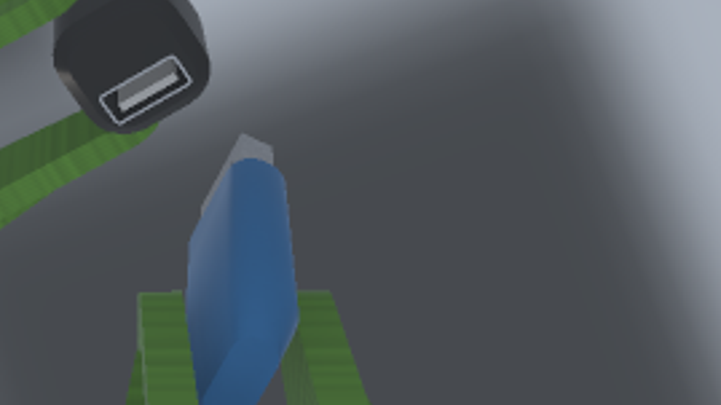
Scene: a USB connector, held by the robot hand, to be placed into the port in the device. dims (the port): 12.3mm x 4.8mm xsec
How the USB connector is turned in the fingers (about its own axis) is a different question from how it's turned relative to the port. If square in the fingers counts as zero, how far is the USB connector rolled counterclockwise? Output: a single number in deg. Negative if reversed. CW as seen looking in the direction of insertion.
-25
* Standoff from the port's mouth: 28.1 mm
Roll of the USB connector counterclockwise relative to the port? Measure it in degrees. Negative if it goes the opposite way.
+32
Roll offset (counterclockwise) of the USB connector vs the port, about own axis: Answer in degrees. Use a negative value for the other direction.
+32
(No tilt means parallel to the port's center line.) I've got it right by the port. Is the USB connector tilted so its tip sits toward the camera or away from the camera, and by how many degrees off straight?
Tip away from the camera, 9°
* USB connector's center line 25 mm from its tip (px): (237, 260)
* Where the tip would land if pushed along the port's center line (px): (216, 82)
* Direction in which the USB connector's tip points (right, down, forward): [0.10, -0.28, 0.95]
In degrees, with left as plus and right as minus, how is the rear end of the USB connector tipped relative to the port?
+4°
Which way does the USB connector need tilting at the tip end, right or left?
Left
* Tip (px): (236, 178)
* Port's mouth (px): (145, 90)
